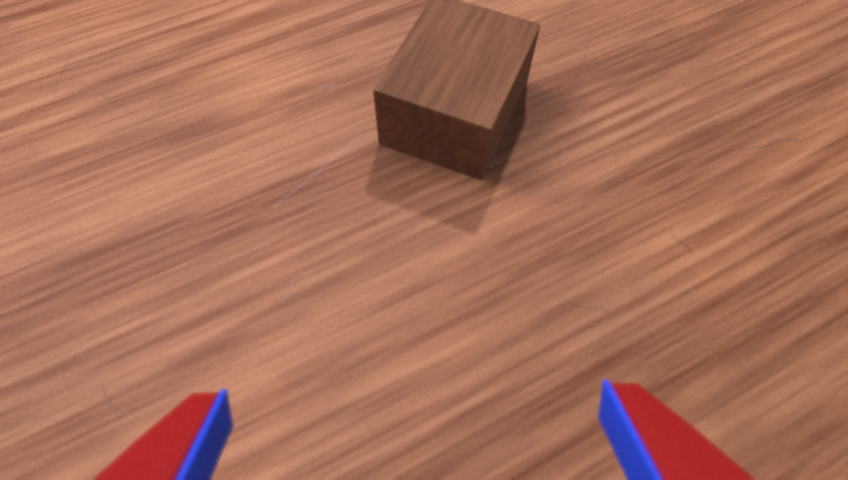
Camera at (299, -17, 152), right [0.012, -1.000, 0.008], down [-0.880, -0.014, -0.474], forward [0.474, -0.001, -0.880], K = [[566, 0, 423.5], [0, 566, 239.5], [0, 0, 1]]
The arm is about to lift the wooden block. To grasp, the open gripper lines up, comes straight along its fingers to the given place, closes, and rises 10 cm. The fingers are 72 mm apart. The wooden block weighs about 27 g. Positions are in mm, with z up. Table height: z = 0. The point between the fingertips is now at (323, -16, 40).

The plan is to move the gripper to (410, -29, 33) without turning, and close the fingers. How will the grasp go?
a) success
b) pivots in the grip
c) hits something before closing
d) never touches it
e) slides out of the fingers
d

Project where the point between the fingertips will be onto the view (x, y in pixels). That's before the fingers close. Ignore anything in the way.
(467, 92)

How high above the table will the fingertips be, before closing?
33 mm

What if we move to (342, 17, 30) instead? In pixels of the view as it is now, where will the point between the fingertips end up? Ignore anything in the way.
(270, 325)

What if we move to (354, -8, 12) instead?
(390, 307)

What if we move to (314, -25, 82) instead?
(487, 408)
